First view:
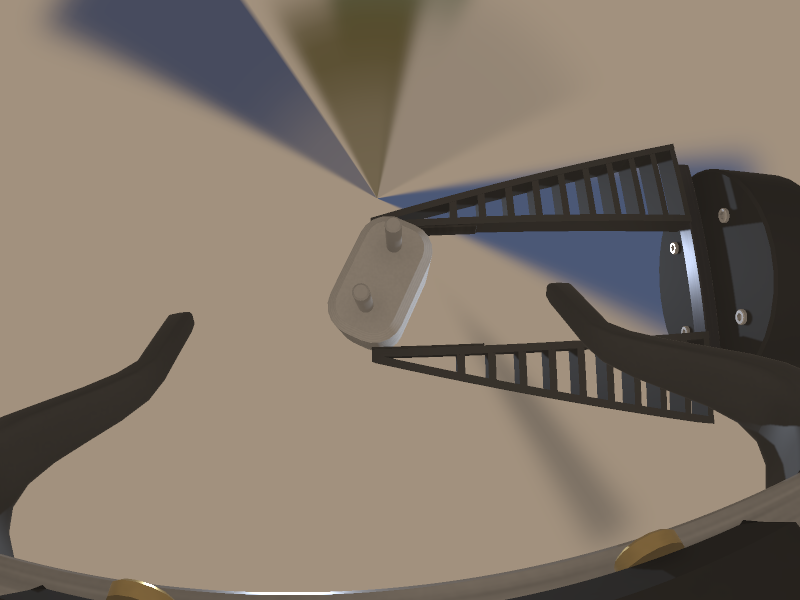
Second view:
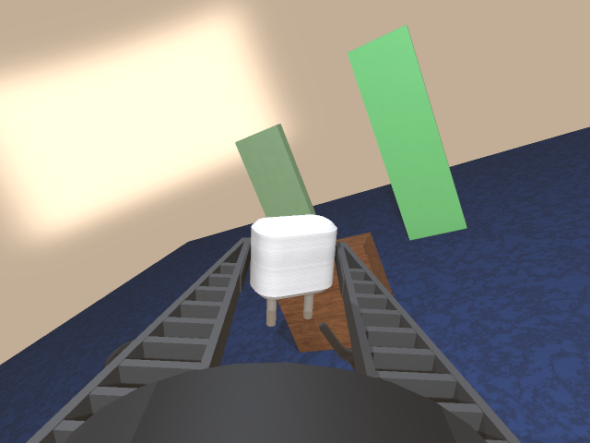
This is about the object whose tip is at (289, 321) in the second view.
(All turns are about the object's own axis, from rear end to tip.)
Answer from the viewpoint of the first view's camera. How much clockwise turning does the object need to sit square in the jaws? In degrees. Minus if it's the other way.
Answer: -25
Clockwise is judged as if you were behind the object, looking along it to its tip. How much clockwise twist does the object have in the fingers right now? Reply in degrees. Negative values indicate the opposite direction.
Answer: -25
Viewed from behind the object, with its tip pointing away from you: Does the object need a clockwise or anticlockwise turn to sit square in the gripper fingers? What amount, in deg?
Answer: 25 degrees clockwise
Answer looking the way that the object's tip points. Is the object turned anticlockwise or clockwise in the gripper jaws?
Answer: anticlockwise
